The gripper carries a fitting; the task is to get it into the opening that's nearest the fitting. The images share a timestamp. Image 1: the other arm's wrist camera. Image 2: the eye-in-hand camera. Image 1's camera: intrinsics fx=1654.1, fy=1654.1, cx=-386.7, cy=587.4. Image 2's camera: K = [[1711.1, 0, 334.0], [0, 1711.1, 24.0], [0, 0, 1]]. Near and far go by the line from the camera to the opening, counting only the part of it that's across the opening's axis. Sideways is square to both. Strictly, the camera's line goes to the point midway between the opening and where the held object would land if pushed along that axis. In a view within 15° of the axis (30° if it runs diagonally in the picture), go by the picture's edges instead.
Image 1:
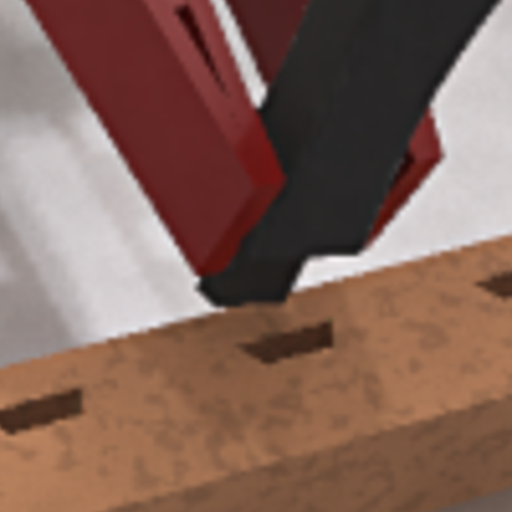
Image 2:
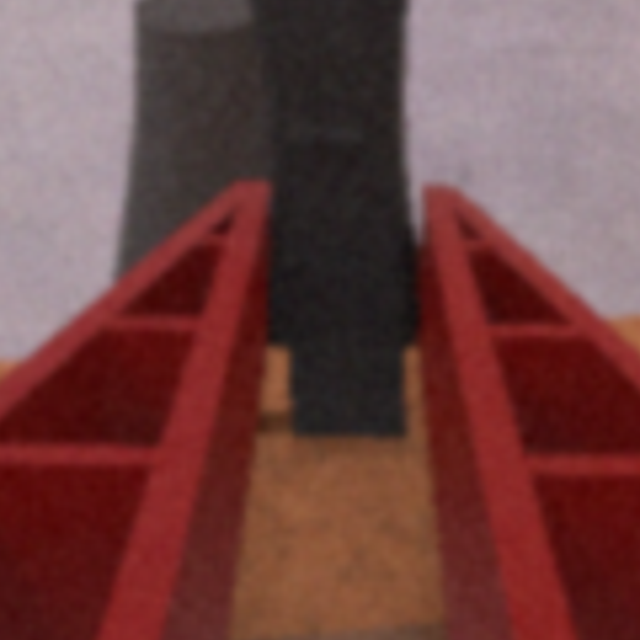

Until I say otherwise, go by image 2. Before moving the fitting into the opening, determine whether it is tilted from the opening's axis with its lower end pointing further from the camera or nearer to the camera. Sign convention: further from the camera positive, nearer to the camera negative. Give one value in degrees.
-2.4
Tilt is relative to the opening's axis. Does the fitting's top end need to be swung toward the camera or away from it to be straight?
The top end needs to be swung toward the camera.
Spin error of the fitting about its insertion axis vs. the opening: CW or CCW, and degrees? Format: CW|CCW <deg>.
CW 13.2
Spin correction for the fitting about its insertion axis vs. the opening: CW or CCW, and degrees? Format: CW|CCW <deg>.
CCW 13.2
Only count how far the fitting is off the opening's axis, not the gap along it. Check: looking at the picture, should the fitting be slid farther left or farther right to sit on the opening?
Farther left
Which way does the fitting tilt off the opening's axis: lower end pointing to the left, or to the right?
right
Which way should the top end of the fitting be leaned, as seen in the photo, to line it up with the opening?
Right
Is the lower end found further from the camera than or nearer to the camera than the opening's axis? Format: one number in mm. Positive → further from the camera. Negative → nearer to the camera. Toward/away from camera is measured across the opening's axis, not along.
-6.0
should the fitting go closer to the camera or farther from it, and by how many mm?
farther from the camera, 6.0 mm
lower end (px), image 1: (244, 297)
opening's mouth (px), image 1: (291, 343)
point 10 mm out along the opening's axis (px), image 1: (322, 280)
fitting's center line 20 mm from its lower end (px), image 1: (312, 166)
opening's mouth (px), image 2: (309, 419)
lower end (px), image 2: (350, 430)
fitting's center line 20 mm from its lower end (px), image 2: (343, 251)
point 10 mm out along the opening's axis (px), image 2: (308, 336)
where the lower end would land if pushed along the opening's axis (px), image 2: (351, 453)
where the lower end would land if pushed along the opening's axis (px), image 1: (236, 314)
